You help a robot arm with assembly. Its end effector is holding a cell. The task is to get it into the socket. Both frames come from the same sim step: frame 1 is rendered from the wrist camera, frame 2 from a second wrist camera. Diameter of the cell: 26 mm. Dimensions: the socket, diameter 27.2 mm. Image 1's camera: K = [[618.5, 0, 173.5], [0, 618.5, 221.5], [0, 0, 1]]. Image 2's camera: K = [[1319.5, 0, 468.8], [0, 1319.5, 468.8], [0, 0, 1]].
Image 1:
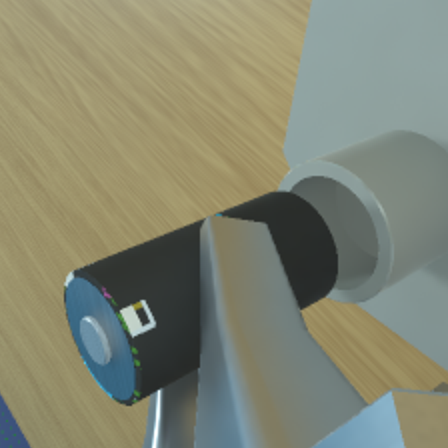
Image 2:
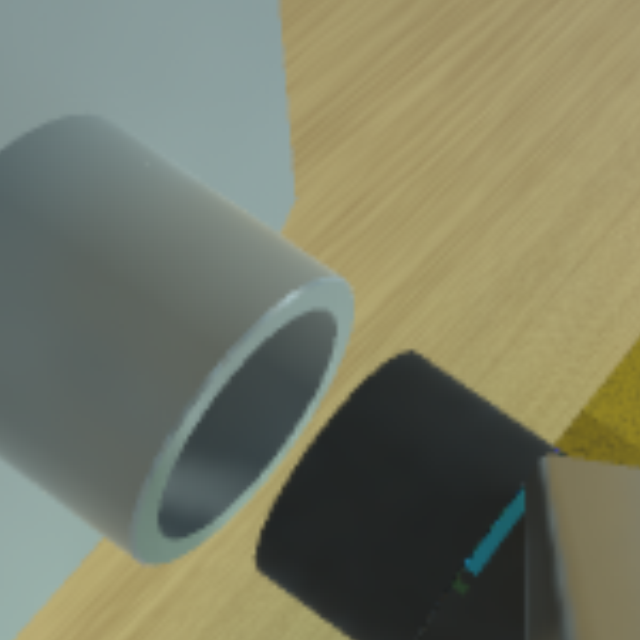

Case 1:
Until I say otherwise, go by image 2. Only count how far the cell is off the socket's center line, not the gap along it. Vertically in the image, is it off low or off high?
High
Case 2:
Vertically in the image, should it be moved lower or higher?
Lower
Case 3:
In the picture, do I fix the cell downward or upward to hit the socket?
Fix it downward in the picture.
